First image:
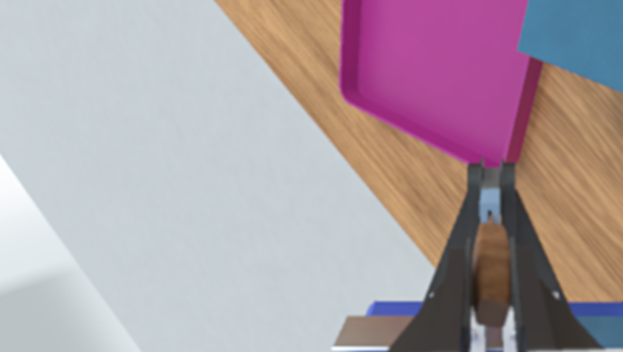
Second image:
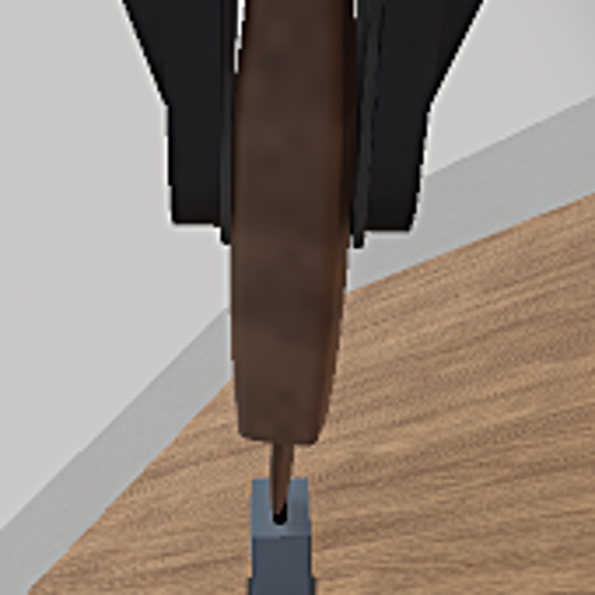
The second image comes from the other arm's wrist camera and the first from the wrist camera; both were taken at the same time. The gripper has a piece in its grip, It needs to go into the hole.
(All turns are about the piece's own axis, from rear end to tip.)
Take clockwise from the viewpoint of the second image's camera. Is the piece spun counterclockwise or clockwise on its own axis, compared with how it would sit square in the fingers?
Clockwise
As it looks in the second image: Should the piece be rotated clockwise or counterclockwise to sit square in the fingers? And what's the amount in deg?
13 degrees counterclockwise
